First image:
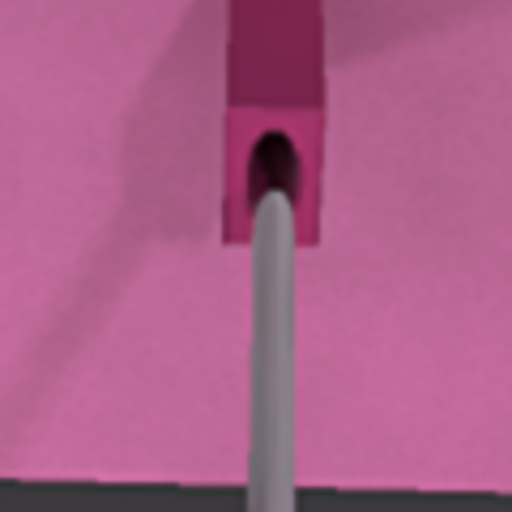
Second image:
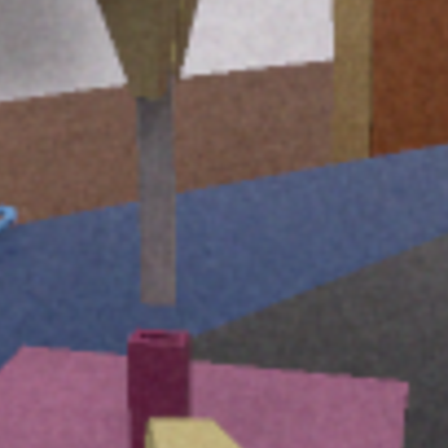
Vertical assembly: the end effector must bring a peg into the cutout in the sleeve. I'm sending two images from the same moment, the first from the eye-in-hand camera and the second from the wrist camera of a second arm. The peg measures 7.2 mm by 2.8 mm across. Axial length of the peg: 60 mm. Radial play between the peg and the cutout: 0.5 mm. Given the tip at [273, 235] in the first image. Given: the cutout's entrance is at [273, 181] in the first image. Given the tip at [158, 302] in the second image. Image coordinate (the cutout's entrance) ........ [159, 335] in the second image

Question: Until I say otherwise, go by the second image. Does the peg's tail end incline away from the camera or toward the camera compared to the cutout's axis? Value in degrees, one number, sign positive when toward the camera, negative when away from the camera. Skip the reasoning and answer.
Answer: 0
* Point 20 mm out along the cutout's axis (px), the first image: [273, 348]
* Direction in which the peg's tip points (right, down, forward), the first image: [0.01, -0.64, 0.77]
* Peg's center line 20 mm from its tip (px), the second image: [156, 204]
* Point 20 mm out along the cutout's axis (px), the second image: [157, 239]
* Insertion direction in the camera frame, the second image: [0.06, 0.93, 0.37]
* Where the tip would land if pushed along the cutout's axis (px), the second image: [159, 335]
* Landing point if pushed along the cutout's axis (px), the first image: [273, 180]
